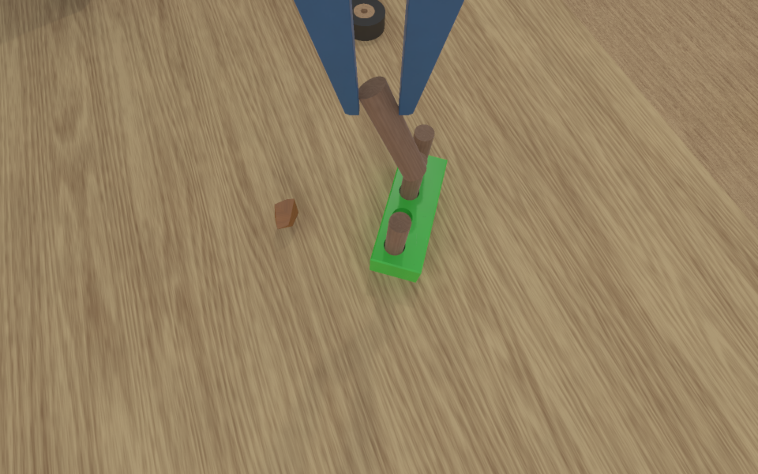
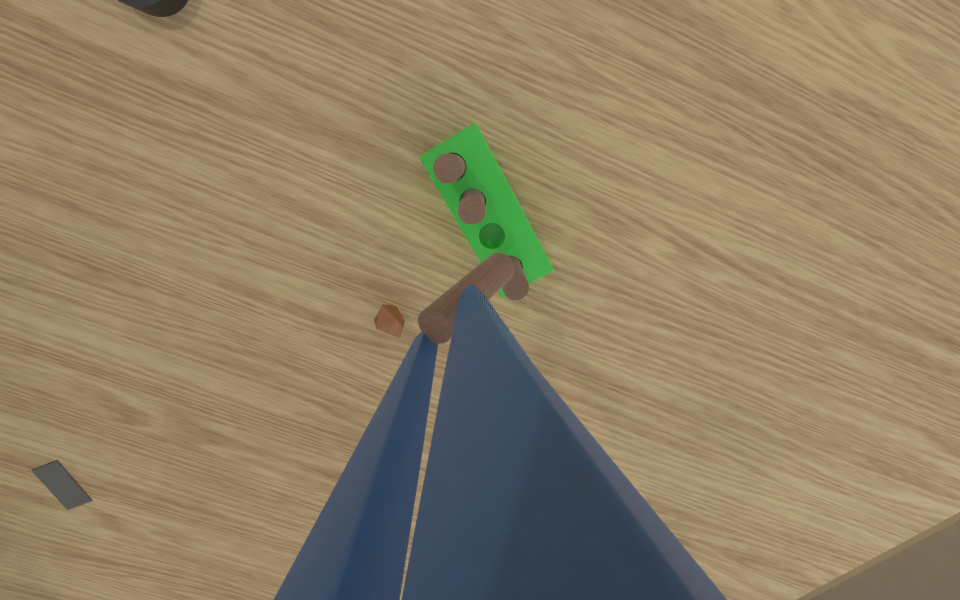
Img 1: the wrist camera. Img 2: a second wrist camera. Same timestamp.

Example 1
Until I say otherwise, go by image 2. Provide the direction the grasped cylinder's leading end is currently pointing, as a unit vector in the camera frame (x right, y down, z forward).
[0.46, -0.44, 0.77]
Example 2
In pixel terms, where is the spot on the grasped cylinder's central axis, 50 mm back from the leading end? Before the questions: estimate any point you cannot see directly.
(436, 324)
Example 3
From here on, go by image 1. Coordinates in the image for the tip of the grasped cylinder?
(414, 171)
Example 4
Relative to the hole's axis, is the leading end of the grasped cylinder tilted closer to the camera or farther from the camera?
Closer
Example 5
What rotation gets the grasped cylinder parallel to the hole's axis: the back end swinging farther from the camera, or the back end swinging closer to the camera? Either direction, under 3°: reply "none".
Closer
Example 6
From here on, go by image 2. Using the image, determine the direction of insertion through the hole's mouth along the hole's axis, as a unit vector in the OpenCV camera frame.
[0.00, -0.31, 0.95]
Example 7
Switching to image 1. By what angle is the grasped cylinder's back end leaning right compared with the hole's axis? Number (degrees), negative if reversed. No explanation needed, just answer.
-29
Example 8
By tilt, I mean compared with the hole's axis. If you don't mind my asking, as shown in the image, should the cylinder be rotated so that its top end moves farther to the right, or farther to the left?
Its top end should move 29° farther to the right.
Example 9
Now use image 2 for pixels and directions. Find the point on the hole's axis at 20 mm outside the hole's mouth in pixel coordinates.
(493, 242)
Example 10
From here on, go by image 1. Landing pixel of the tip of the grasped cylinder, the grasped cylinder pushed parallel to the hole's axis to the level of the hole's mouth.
(401, 220)
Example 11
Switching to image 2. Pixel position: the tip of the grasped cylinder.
(500, 266)
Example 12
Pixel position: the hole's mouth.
(491, 236)
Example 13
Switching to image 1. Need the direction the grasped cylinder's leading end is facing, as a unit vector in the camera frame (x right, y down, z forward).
[0.42, 0.50, 0.76]
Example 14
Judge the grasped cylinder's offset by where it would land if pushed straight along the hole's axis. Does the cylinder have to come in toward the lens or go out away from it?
out
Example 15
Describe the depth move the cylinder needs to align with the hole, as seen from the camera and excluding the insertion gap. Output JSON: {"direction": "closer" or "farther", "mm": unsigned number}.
{"direction": "farther", "mm": 2.6}
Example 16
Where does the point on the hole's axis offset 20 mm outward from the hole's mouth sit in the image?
(405, 204)
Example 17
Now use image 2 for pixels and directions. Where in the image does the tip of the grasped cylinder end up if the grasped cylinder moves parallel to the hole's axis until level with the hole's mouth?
(495, 239)
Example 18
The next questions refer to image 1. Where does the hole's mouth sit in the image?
(402, 217)
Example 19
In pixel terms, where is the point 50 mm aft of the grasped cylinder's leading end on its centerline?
(372, 90)
